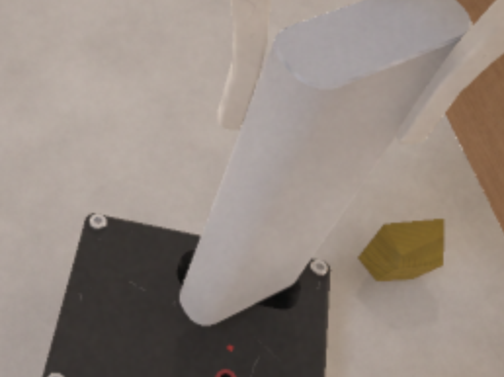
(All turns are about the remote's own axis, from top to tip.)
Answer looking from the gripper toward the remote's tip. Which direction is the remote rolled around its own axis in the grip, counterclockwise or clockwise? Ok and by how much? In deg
Counterclockwise, 31 degrees
